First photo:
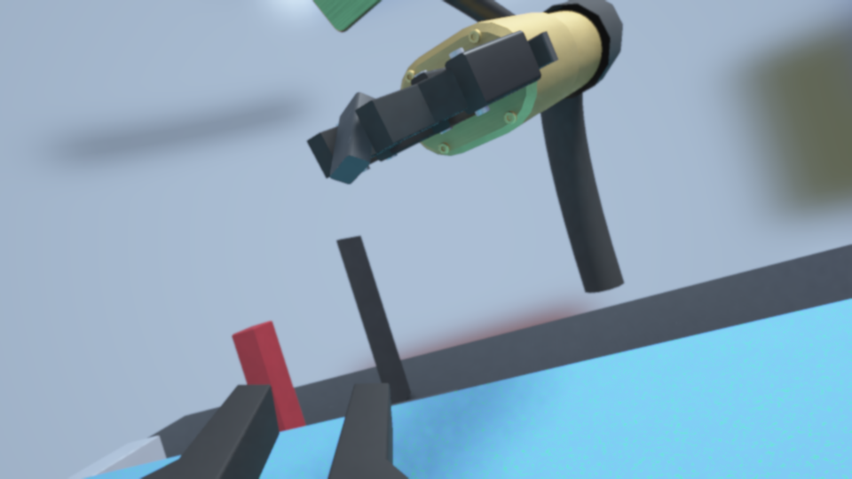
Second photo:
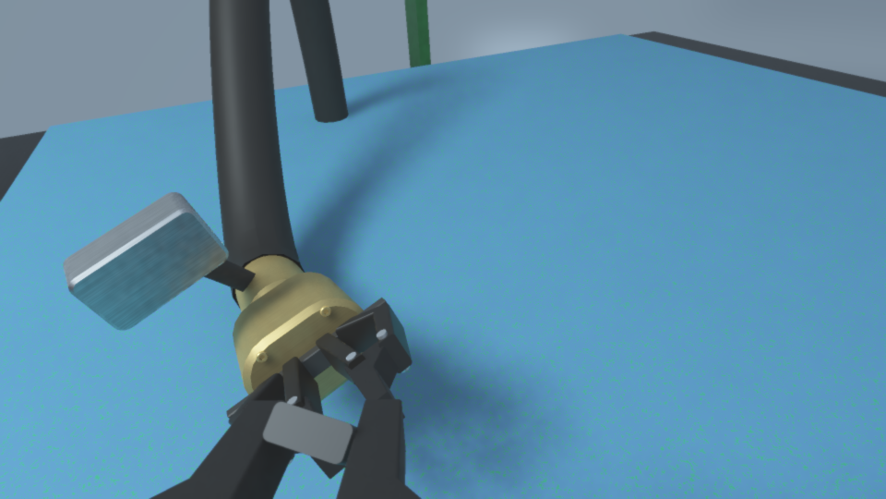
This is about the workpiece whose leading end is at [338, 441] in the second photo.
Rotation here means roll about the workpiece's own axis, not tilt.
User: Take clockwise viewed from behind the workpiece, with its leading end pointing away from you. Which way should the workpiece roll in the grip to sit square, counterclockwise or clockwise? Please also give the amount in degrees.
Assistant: 17° counterclockwise
